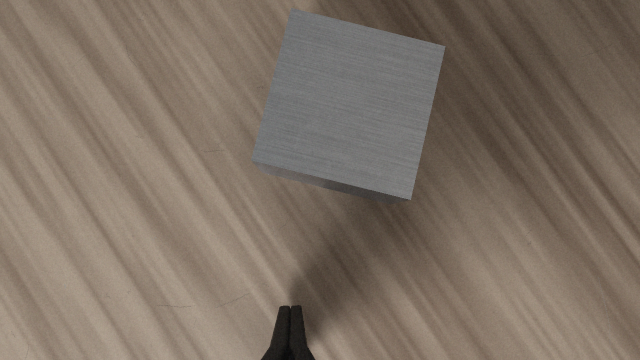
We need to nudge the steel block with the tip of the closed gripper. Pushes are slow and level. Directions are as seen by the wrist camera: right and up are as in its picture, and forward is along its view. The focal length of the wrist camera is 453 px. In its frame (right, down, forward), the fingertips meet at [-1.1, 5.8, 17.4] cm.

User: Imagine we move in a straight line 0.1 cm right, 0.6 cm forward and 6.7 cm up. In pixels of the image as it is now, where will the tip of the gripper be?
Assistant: [295, 159]

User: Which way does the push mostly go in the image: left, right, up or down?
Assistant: up

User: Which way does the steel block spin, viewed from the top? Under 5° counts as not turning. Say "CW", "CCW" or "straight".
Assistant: CW

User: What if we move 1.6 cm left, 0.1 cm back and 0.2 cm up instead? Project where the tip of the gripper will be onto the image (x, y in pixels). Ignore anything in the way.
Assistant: [250, 328]
